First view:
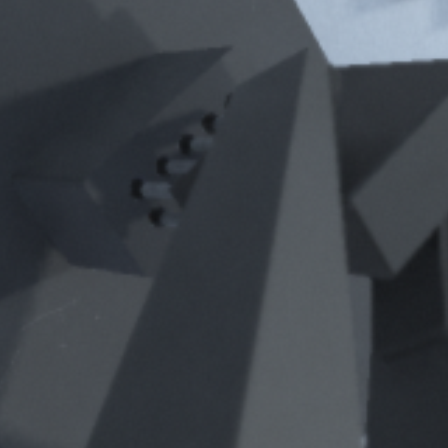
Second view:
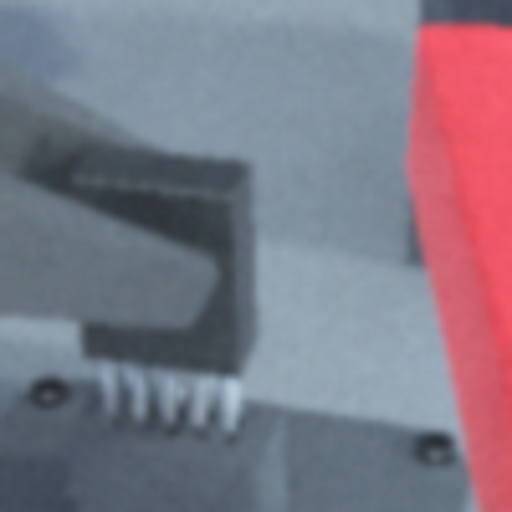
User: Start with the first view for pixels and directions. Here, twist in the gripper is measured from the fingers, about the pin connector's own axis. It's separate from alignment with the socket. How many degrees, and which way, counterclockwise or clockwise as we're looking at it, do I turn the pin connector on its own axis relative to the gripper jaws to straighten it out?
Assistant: 25 degrees counterclockwise
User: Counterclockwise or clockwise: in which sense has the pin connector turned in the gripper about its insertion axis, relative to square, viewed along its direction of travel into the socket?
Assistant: Clockwise
